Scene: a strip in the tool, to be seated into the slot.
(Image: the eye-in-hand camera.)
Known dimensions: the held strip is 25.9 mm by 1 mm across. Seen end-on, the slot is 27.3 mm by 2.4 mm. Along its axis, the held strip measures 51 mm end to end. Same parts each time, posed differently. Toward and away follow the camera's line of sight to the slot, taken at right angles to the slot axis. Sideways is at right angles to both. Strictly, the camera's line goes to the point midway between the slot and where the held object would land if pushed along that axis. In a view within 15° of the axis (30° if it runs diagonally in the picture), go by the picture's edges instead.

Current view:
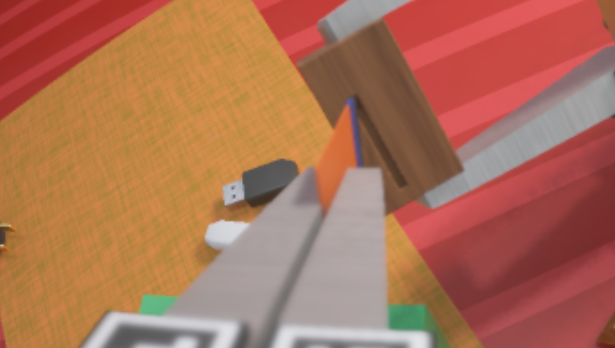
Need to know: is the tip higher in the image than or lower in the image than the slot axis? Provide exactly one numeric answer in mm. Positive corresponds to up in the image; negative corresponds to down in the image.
1

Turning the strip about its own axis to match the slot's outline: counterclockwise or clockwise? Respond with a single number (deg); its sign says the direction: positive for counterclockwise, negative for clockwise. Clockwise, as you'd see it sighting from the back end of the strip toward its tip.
22

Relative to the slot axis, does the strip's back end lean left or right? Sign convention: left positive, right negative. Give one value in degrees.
12

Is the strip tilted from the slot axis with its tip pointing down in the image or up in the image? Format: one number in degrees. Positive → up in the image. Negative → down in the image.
7
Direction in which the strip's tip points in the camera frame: [0.00, -0.36, 0.93]

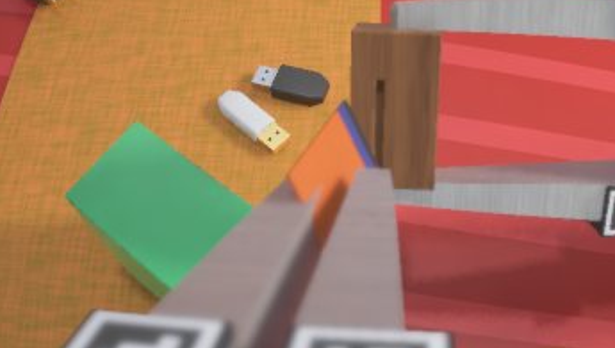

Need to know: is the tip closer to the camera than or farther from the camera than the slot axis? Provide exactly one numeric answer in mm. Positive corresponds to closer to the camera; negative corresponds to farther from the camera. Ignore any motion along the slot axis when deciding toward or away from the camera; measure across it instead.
3

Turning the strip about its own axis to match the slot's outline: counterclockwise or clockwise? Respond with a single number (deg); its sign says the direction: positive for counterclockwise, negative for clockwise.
-27

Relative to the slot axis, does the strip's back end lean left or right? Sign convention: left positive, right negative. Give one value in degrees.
3
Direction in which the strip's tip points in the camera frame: [0.06, -0.36, 0.93]

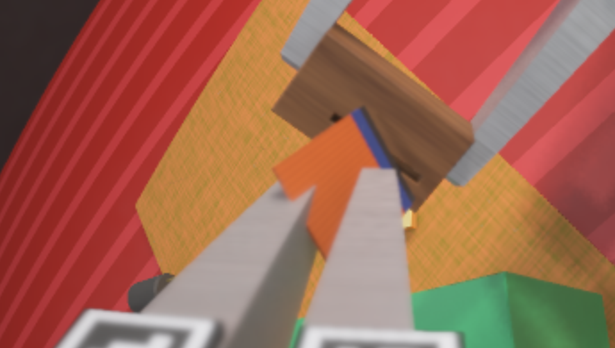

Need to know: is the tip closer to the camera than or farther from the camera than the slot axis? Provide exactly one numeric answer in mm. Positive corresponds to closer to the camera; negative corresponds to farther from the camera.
2

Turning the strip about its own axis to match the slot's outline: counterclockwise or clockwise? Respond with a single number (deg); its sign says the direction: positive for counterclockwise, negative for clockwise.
23

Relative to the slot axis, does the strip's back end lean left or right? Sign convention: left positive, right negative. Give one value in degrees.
12

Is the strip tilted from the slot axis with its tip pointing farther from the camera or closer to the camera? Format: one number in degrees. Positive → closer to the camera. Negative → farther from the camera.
0
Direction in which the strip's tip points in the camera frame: [0.20, -0.31, 0.93]

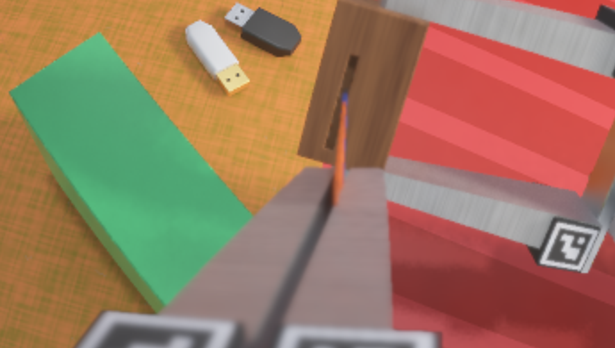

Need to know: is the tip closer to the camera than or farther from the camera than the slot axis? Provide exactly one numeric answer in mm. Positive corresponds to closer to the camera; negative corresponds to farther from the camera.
-1

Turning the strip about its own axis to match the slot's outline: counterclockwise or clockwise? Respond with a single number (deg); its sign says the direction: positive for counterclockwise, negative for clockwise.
-13

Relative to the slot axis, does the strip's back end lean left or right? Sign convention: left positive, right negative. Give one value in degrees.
-6
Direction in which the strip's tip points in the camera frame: [-0.09, -0.42, 0.90]

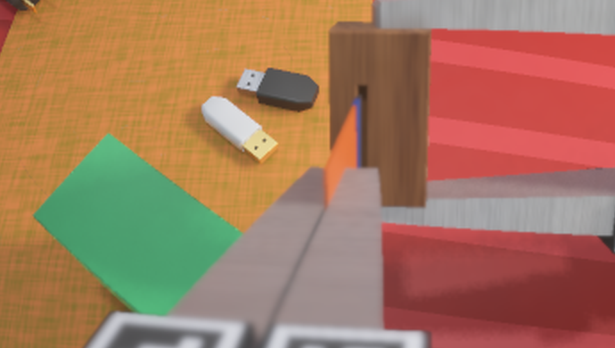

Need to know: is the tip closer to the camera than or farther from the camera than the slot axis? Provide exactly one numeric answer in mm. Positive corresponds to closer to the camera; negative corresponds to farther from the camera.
0

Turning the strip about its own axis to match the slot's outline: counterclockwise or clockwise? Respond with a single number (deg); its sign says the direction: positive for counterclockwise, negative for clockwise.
0

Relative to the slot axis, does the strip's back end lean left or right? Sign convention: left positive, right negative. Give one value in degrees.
0

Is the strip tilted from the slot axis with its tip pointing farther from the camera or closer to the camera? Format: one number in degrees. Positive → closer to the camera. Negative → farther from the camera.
0
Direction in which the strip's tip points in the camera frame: [0.00, -0.36, 0.93]

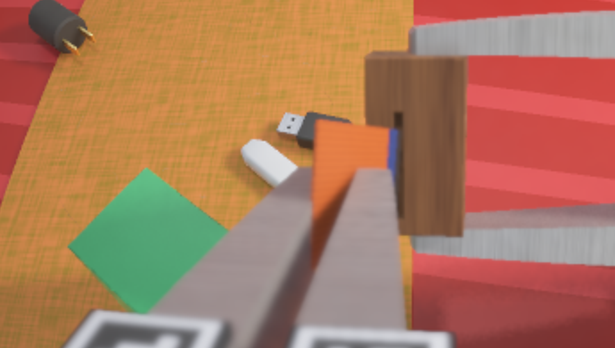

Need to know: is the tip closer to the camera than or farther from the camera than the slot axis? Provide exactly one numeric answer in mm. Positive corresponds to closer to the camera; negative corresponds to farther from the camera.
-3

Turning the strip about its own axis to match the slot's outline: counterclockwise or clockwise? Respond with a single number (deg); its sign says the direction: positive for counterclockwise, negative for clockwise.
2

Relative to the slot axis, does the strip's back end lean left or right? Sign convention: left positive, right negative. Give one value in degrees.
14

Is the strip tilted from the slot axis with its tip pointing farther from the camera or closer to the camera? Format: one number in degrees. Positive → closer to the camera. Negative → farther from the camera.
-9
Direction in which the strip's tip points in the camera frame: [0.22, -0.03, 0.97]

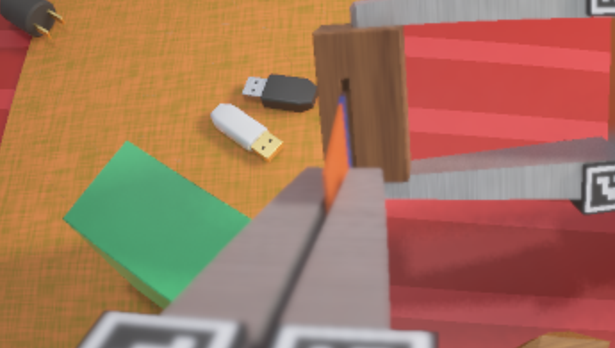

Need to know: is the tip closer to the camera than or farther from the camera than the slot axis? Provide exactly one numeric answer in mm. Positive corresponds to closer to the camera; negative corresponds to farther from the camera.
6

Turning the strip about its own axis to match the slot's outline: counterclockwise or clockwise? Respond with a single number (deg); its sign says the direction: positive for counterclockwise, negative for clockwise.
-1

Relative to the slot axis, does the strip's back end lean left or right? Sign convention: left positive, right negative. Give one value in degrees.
-4
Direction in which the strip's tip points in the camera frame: [-0.07, -0.39, 0.92]

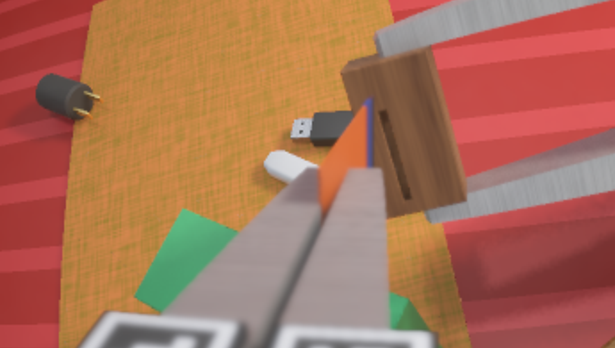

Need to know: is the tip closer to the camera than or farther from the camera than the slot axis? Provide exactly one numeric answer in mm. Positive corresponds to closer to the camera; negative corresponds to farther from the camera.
9

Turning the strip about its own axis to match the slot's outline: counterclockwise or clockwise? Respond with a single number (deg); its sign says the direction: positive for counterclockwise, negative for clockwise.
16

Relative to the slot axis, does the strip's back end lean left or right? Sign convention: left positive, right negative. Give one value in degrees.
3
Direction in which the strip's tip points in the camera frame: [0.08, -0.36, 0.93]
